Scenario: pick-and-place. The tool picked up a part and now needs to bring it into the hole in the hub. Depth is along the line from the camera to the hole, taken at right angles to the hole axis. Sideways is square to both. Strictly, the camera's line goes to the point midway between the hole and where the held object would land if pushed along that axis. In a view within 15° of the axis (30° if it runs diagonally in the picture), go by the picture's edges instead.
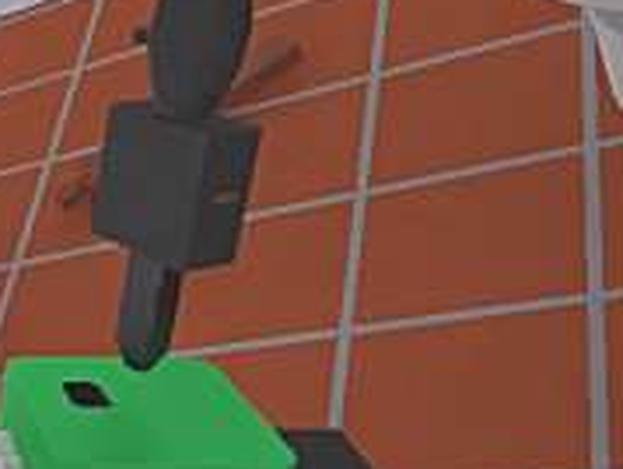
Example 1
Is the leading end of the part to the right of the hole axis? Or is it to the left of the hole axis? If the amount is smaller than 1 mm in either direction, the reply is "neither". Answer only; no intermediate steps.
Right

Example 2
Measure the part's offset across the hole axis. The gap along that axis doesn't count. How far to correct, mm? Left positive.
3.9 mm

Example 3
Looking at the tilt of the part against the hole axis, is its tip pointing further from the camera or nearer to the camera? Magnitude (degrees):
1° nearer

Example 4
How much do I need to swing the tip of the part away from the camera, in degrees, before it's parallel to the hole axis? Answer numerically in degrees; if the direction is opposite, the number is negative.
1

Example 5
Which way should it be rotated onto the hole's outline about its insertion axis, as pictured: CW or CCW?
CW

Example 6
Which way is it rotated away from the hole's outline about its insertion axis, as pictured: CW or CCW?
CCW
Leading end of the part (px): x=137, y=367
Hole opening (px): x=85, y=394
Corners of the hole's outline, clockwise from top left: x=59, y=382, x=95, y=382, x=113, y=407, x=75, y=407
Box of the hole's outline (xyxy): [59, 382, 113, 407]
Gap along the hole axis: 3.4 mm
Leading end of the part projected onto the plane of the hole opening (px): x=130, y=401
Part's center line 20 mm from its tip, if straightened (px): x=178, y=153
